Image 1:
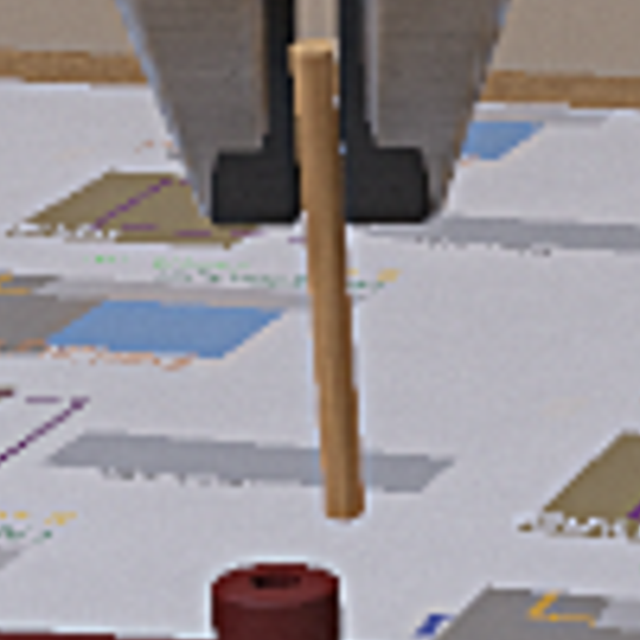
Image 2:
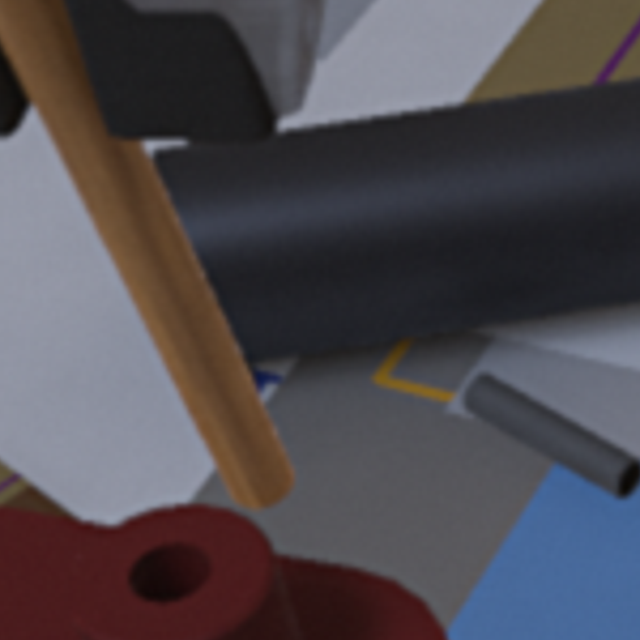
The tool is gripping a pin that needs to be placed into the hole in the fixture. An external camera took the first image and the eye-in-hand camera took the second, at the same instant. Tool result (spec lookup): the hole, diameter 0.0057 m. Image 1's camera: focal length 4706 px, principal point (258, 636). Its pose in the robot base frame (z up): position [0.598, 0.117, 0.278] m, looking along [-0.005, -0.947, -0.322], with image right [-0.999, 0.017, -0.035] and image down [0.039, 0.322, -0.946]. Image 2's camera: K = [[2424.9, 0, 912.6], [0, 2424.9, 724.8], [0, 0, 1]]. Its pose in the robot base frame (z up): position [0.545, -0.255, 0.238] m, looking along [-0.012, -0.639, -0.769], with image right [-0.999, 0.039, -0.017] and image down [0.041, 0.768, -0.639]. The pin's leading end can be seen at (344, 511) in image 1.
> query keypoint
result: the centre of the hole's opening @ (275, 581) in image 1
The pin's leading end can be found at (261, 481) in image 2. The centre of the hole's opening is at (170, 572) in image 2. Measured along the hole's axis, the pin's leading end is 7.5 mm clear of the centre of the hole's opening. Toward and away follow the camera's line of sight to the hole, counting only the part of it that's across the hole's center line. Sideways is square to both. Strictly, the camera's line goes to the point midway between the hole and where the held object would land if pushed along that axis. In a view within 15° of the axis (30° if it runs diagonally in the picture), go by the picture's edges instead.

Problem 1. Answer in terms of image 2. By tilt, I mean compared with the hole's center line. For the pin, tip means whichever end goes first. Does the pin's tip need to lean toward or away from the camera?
It needs to lean toward the camera.

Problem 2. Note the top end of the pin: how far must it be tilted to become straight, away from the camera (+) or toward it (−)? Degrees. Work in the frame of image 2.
8°

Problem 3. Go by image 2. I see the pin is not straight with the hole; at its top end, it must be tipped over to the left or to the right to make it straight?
It must be tipped to the right.

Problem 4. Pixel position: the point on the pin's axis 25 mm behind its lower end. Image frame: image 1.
(330, 302)

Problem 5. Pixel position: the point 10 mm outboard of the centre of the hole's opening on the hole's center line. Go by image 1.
(272, 494)

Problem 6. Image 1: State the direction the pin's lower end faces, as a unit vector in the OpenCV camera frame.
[0.07, 0.88, 0.48]

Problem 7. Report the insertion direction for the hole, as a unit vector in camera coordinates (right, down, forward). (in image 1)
[0.03, 0.95, 0.32]

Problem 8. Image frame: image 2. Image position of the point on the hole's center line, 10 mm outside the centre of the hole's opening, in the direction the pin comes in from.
(131, 467)

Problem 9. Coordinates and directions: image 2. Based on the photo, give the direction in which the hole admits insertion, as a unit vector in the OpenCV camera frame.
[0.02, 0.64, 0.77]

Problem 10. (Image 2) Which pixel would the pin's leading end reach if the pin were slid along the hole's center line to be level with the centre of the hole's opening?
(286, 559)

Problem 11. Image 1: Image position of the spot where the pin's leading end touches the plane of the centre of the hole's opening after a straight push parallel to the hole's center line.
(346, 576)
